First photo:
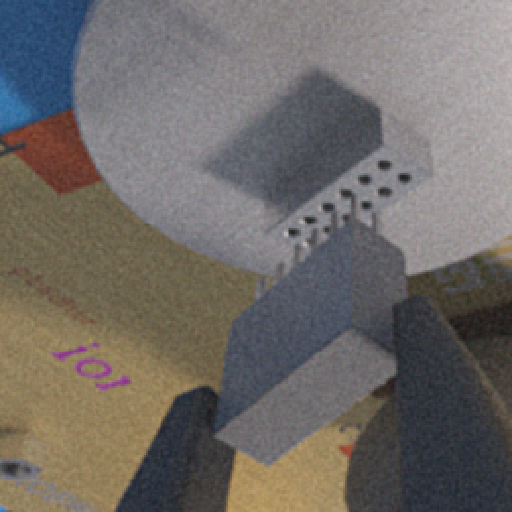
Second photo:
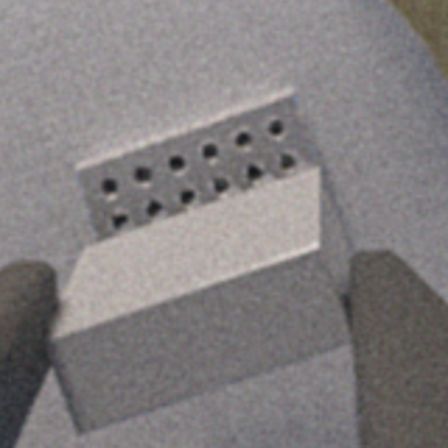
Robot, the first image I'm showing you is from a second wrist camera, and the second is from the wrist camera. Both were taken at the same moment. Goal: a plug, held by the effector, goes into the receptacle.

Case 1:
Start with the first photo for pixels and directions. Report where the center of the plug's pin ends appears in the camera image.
(318, 248)
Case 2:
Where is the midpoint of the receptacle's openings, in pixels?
(346, 206)
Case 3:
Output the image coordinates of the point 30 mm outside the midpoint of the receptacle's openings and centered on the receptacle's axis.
(351, 345)
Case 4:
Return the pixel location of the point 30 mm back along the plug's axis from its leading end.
(308, 377)
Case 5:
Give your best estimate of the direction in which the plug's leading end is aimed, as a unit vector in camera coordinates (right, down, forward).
[0.00, -0.56, 0.83]
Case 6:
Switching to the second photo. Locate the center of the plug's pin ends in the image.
(223, 216)
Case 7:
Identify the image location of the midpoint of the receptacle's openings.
(199, 174)
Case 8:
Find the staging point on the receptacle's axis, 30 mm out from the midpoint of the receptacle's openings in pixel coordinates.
(190, 204)
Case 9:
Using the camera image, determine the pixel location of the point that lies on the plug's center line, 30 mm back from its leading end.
(201, 321)
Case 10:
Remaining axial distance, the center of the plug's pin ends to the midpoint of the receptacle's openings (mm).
11.2 mm
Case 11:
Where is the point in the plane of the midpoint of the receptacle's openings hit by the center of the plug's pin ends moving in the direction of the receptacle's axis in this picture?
(224, 204)
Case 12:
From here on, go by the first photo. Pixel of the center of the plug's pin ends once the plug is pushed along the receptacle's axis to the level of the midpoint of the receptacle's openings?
(318, 200)
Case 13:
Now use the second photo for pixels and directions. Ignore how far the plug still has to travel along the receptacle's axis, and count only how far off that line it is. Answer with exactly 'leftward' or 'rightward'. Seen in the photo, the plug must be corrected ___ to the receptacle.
leftward
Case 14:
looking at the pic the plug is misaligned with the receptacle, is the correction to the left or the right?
to the left
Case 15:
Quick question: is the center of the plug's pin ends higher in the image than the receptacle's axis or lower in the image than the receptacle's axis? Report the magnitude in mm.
lower, 4.2 mm
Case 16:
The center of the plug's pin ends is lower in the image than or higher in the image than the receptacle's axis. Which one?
lower
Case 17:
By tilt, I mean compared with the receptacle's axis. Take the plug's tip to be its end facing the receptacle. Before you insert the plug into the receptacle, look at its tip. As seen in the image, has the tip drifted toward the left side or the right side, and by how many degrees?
The right side, 3.5 degrees
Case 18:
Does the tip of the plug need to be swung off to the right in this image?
No.
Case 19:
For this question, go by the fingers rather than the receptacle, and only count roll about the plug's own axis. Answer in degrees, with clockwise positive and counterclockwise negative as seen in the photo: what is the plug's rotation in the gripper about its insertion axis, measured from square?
-17.5°
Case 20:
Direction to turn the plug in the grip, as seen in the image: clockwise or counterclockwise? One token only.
clockwise
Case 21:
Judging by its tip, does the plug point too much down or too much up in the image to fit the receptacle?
up
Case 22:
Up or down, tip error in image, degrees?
Up 12.8°
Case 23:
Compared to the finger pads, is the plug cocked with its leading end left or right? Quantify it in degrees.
0.0°
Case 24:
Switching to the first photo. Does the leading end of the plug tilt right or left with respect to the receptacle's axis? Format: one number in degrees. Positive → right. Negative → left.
2.9
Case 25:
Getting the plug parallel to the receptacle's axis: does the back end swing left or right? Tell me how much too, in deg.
right, 2.9°
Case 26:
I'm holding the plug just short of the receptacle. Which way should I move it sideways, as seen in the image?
Right.
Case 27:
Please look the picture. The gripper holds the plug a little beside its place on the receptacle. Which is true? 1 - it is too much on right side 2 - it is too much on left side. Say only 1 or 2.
2
